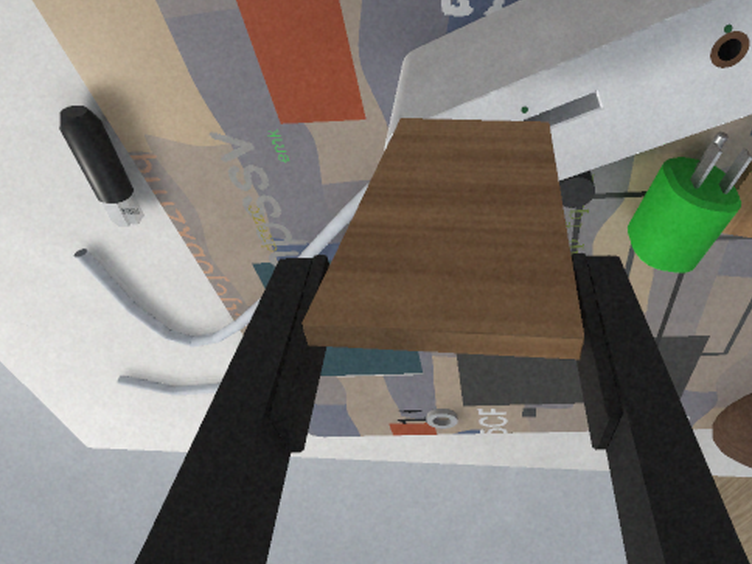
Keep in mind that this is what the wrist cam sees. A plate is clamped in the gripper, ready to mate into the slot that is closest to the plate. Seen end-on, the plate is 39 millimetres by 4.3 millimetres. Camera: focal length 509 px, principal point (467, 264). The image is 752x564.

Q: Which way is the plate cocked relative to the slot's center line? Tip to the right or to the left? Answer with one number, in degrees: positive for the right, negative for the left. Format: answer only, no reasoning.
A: +2
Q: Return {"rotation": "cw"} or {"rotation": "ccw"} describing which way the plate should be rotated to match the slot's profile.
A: {"rotation": "ccw"}
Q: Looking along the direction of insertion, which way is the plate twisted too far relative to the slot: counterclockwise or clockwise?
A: clockwise
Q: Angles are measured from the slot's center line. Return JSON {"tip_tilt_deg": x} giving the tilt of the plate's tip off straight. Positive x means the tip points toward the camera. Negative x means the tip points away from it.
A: {"tip_tilt_deg": -10}
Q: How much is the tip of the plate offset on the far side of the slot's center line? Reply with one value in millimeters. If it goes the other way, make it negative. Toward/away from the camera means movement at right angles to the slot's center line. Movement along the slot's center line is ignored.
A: -9
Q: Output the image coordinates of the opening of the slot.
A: (531, 126)
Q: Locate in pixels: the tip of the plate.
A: (474, 127)
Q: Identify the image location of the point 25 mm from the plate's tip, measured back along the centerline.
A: (467, 169)
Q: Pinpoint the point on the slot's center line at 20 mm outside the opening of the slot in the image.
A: (537, 166)
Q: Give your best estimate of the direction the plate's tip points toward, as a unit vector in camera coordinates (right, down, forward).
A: [0.07, -0.59, 0.80]
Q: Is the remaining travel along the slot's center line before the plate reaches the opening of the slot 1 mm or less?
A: No
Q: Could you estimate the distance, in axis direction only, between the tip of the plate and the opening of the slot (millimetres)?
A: 13 mm
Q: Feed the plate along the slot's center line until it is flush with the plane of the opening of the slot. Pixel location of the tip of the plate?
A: (474, 103)
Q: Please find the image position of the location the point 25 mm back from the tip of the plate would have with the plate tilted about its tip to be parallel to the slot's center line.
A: (474, 185)
